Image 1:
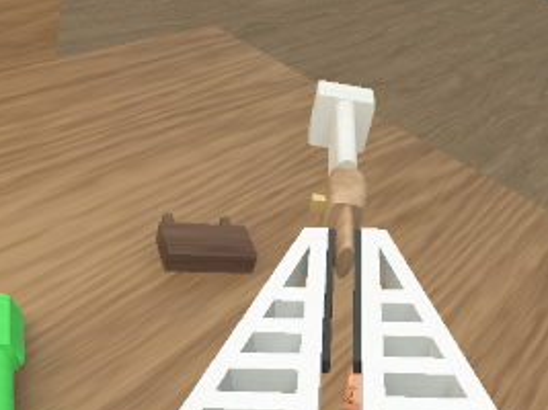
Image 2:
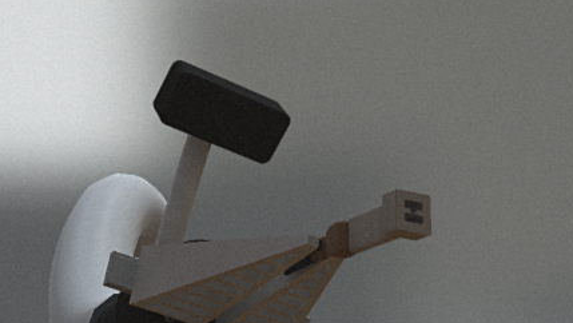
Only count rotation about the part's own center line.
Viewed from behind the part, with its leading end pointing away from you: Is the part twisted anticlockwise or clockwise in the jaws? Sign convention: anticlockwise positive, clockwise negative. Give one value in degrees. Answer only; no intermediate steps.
-11
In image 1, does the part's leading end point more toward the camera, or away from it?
away
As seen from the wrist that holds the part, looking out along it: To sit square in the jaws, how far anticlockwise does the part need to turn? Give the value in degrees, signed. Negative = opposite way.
11
